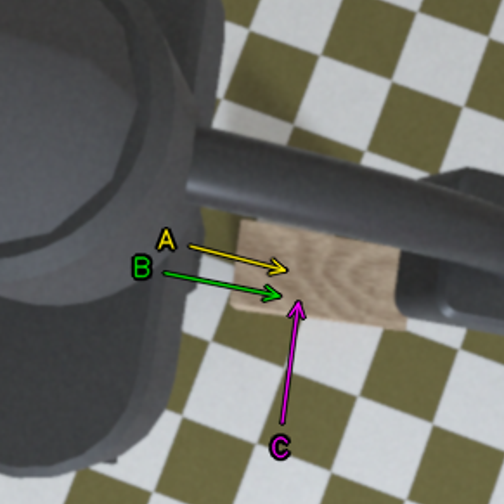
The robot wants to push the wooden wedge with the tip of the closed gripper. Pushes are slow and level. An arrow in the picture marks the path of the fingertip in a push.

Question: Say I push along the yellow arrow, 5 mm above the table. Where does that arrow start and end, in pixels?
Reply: From (190, 246) to (284, 270)

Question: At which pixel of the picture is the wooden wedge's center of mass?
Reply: (303, 275)

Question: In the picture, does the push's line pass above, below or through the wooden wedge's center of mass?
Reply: Through it

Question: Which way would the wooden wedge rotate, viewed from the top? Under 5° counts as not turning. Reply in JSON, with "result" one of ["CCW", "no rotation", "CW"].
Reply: {"result": "no rotation"}
